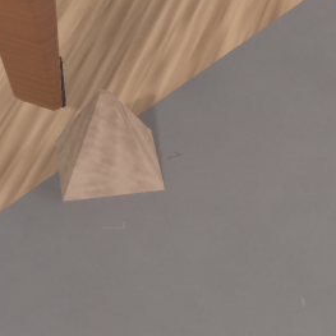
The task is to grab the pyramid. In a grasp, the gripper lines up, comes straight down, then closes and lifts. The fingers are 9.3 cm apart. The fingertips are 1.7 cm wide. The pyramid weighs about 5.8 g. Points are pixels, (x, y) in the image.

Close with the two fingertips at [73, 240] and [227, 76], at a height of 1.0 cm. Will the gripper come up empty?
Yes
